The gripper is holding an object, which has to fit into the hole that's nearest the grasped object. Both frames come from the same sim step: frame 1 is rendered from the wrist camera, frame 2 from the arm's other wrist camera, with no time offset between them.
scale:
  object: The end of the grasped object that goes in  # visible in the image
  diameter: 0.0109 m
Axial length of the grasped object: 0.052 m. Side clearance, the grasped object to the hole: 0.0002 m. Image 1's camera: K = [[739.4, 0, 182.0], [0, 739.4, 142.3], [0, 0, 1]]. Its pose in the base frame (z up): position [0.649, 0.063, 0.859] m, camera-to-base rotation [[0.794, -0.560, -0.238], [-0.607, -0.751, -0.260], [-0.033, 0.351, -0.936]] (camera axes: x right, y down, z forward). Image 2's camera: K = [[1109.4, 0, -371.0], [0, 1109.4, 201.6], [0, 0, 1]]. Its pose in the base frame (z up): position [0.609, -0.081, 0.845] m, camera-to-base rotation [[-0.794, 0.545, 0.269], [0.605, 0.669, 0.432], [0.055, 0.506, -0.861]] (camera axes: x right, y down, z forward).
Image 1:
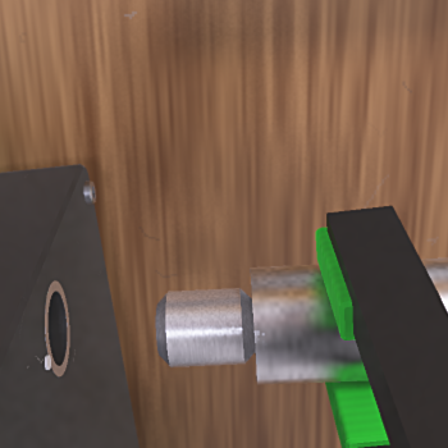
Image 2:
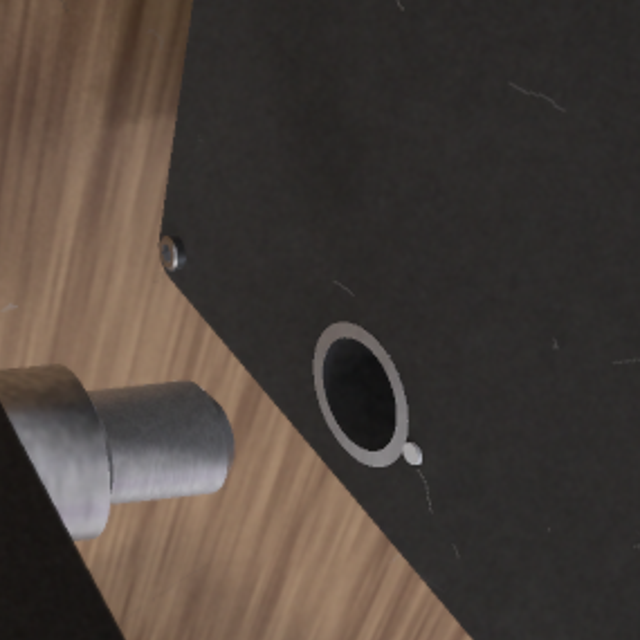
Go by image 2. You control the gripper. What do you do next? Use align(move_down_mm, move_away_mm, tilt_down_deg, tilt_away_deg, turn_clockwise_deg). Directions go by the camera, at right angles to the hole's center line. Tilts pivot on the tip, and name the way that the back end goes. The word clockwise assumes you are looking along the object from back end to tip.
align(-2.0, 1.9, 1, 2, 0)
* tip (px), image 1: (158, 329)
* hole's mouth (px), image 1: (57, 327)
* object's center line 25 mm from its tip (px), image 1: (328, 321)
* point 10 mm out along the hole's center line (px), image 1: (121, 322)
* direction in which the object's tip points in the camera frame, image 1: [-1.00, 0.06, 0.07]
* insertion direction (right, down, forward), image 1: [-0.99, 0.11, 0.08]
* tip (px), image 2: (212, 434)
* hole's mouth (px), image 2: (358, 393)
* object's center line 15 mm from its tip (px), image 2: (60, 451)
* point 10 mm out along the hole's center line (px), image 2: (257, 407)
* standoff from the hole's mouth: 15.9 mm
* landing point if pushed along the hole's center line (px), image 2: (375, 412)
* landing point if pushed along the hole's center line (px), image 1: (54, 338)
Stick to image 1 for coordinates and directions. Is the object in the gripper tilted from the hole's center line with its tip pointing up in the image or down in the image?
up
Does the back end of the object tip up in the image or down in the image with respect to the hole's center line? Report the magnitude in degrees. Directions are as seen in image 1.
down, 2°
